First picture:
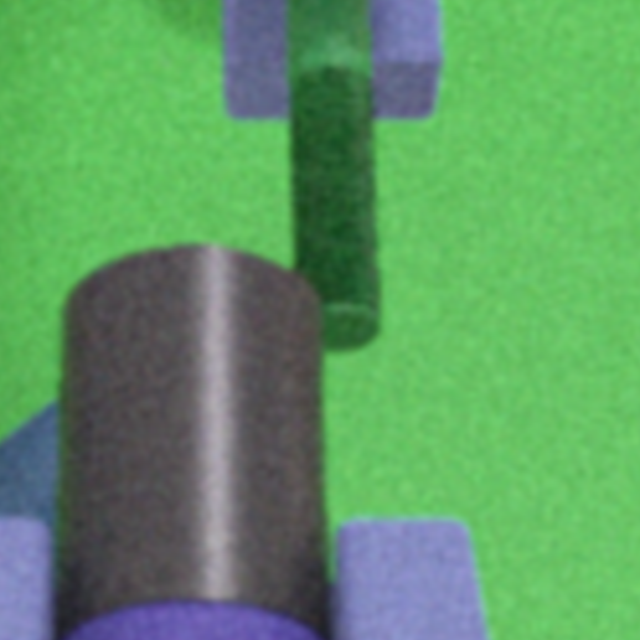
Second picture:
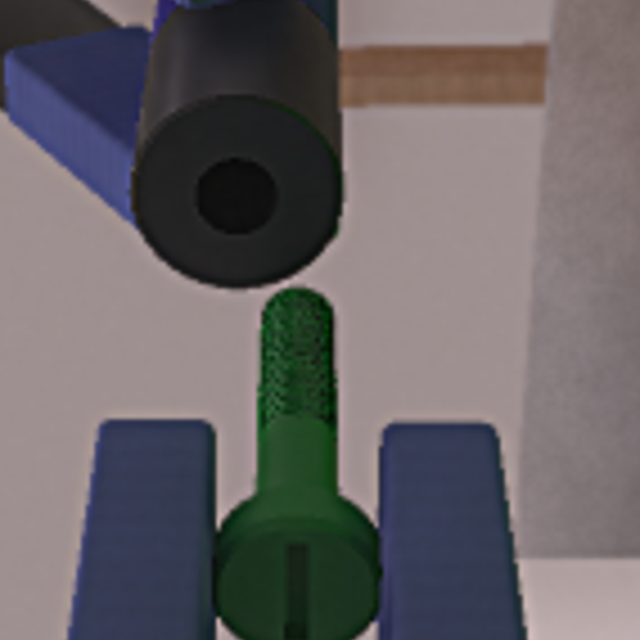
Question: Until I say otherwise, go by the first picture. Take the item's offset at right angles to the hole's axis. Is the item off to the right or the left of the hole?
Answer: It's off to the right.

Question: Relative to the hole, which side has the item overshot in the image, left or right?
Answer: Right

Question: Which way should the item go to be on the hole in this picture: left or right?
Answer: left

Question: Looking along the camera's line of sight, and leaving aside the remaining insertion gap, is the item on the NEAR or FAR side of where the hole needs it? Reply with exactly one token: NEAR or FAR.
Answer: FAR

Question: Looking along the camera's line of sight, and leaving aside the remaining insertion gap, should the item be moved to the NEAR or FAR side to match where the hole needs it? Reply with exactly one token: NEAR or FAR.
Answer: NEAR

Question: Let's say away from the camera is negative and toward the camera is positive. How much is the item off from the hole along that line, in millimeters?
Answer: -5.2 mm
